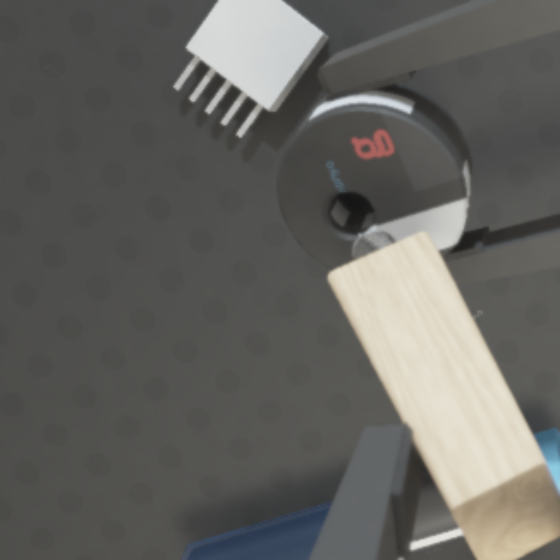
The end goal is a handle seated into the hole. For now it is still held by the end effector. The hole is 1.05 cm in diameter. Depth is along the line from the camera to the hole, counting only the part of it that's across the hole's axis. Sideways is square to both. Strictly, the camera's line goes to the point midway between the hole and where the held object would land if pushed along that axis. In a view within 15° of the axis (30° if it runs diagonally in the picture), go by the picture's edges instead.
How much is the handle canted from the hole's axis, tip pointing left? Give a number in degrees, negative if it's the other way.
19.0

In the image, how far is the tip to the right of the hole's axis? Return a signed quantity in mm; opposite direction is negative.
7

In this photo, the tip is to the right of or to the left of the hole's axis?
Right

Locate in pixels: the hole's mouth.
(350, 215)

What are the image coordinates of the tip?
(374, 249)

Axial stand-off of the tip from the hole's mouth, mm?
16 mm

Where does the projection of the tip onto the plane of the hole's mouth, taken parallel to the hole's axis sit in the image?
(383, 223)

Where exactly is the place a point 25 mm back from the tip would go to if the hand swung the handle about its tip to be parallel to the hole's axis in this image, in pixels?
(358, 298)
